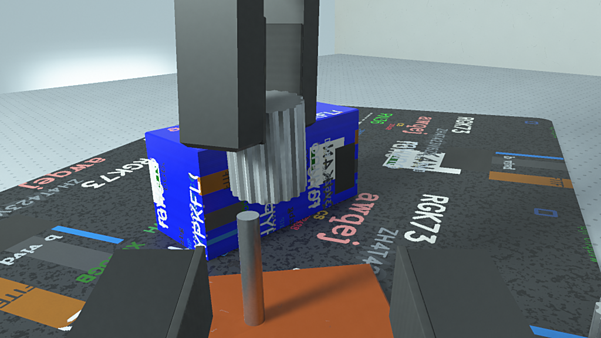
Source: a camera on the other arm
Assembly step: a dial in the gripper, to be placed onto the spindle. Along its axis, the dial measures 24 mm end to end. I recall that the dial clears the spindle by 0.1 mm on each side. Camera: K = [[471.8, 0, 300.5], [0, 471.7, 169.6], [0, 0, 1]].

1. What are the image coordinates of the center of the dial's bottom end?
[269, 186]
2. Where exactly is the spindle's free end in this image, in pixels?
[247, 215]
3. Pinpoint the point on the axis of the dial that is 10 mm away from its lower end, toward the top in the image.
[266, 152]
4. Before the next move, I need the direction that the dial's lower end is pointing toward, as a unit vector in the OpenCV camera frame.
[0.03, 0.91, 0.42]
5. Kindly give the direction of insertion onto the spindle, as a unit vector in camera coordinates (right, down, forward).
[0.02, 0.94, 0.33]
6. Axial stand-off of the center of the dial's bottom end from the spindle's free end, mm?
9 mm
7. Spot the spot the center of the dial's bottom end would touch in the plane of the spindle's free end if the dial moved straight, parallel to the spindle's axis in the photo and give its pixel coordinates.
[270, 214]
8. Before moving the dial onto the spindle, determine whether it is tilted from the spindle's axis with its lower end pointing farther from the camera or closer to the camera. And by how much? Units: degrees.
5 degrees farther
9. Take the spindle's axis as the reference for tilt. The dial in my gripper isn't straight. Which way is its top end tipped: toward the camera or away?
Toward the camera.
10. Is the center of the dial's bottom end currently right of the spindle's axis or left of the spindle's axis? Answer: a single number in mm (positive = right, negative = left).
+6
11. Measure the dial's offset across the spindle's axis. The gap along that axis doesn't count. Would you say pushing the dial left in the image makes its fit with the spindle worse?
No
